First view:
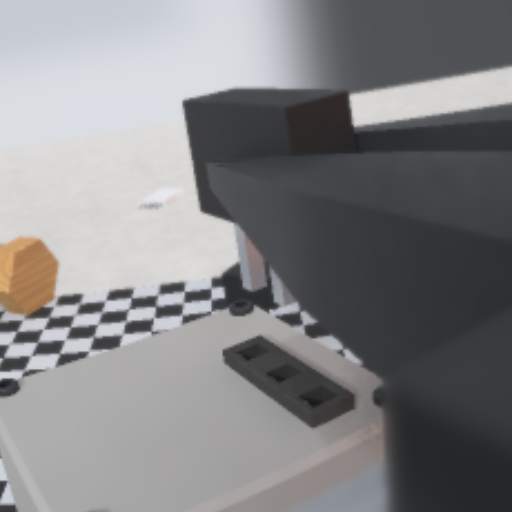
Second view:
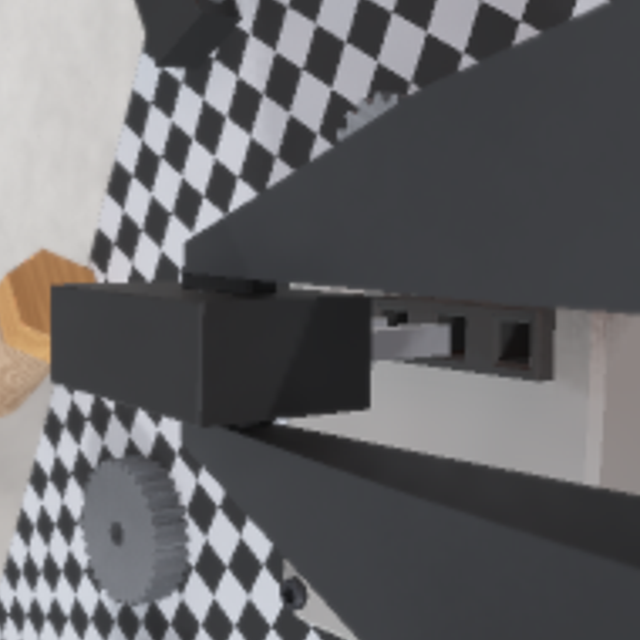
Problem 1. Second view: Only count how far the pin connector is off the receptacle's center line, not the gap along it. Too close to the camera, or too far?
Too close.

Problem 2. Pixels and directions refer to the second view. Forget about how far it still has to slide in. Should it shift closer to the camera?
No

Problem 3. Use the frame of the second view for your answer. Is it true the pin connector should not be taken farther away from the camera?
No

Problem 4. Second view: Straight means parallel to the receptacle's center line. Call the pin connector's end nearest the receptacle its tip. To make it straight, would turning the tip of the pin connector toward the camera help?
No

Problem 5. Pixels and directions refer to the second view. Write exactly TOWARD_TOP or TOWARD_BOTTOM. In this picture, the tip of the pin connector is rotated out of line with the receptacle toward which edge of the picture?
TOWARD_BOTTOM

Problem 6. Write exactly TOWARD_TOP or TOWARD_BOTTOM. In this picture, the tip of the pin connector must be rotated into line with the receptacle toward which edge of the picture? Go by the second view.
TOWARD_TOP

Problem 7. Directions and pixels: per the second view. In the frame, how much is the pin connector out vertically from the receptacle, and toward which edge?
2 mm, toward the top edge

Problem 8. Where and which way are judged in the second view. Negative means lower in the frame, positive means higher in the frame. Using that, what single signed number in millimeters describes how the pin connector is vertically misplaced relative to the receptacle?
+2 mm

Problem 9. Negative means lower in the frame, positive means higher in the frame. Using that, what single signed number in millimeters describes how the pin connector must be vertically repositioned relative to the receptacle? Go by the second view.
-2 mm
